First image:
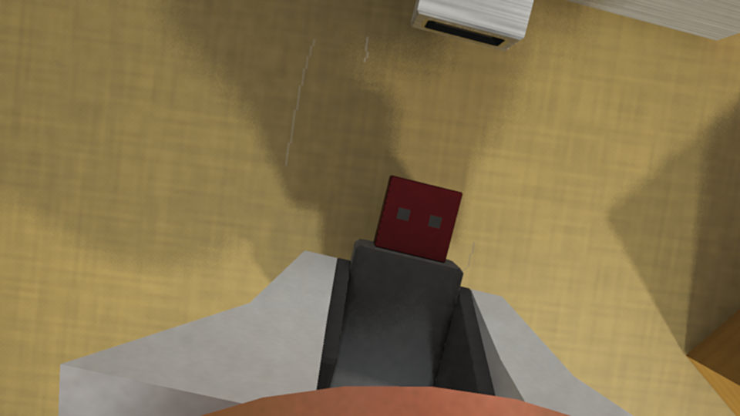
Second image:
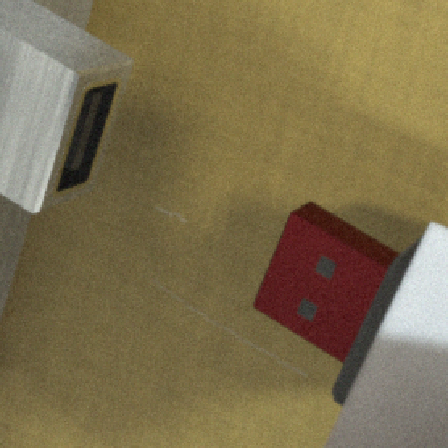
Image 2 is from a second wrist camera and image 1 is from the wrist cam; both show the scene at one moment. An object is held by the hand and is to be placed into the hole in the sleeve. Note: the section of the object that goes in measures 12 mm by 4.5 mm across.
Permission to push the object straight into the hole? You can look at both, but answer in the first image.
Yes. It's lined up and straight, so slide it straight in.
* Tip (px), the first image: (425, 183)
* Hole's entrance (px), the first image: (464, 33)
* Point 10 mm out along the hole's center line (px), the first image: (448, 93)
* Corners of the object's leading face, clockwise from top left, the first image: (389, 174), (391, 175), (463, 192), (458, 191)
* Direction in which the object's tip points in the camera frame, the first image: [0.24, -0.97, -0.06]
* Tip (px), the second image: (280, 253)
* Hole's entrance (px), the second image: (86, 137)
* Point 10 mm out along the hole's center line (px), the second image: (161, 182)
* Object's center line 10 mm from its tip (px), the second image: (361, 302)
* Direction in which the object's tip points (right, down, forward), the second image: [-0.85, -0.49, 0.18]
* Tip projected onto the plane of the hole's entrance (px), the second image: (88, 137)
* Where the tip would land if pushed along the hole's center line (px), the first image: (463, 33)
